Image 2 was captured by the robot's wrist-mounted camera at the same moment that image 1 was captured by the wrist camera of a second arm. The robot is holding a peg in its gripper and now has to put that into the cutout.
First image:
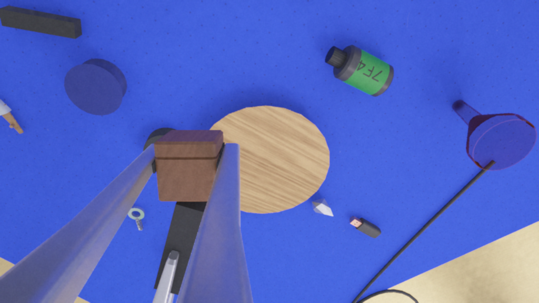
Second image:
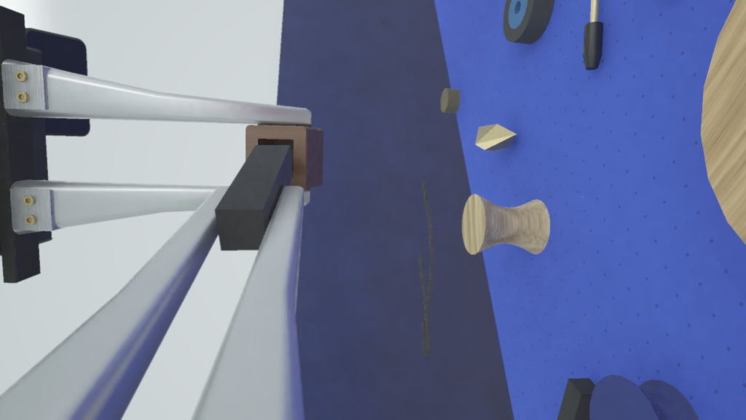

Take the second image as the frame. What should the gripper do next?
Tilt the peg's rear end 20° up in the image and 9° away from the camera, pivoting on its tip. Move the peg 1.3 mm up in the image and 1.3 mm away from the camera. Then guide it straight in.
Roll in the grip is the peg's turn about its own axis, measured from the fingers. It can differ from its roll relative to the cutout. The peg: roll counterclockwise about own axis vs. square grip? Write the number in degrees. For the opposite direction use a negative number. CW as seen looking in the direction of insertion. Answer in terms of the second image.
0
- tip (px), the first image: x=193, y=200
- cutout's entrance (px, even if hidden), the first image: x=194, y=190
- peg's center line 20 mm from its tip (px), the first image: x=183, y=233
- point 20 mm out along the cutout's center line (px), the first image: x=196, y=231
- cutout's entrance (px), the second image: x=275, y=157
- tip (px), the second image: x=274, y=161
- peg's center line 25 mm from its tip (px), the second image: x=261, y=188
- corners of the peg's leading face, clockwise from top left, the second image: x=255, y=145, x=290, y=145, x=292, y=177, x=258, y=177
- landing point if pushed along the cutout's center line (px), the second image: x=279, y=161
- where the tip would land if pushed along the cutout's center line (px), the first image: x=192, y=189
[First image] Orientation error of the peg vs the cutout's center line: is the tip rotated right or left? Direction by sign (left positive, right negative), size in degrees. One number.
-16
